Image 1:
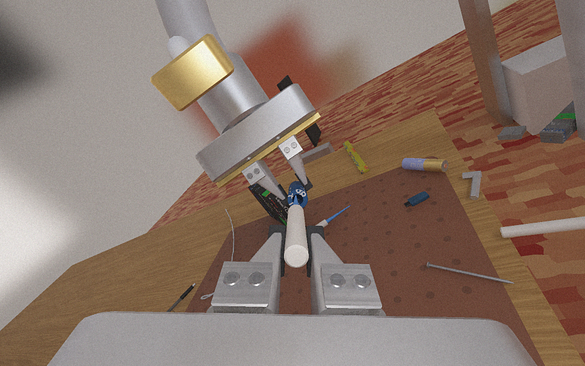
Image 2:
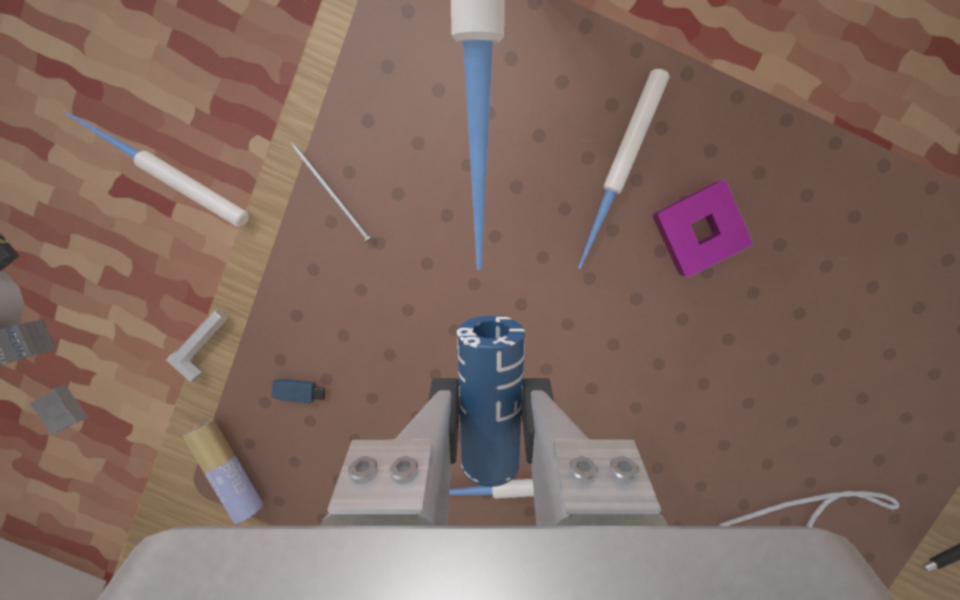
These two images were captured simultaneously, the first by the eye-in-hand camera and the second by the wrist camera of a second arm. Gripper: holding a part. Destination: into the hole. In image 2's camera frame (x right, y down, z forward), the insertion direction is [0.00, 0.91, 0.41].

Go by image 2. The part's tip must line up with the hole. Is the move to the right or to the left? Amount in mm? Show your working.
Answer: Tip at (479, 268), hole at (491, 329)
Gap along the axis ≈ 21.0 mm
Pushed straight in, it lands at (479, 343)
Its miss has a component of 11.2 px to the left
Scale that way ≈ 3.65 px/mm
Offset = 11.2 / 3.65 = 3.1 mm
Answer: 3.1 mm right

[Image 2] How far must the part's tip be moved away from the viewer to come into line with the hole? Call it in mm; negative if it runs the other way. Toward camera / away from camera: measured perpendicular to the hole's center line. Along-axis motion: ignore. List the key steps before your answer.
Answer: Image 2: tip at (479, 268), hole at (491, 329)
Image 1: tip at (295, 195), hole at (297, 199)
Let g be the gap along the axis, d the offset away from image 2's camera, and s the offset to the right in image 2
s ≈ -3.1 mm
In image 2 it looks 14.8 mm out along the axis: 0.88 g + 0.47 d + 0.01 s = 14.8
In image 1 it looks -3.2 mm out along the axis: 0.23 g + 0.82 d + 0.51 s = -3.2
Solving: g = 21.1 mm, d = -7.9 mm
Answer: +7.9
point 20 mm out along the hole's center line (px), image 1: (297, 205)
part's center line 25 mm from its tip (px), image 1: (295, 203)
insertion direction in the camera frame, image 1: [0.00, -0.18, 0.98]
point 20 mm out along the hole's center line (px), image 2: (491, 262)
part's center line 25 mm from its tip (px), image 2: (478, 161)
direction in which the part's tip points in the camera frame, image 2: [0.00, 0.91, 0.41]
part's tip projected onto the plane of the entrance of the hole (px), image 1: (295, 190)

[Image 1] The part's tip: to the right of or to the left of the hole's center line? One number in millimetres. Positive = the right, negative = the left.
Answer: -1.9

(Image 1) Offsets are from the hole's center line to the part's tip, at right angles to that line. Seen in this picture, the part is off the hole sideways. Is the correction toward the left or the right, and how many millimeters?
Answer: Toward the right, 1.9 mm
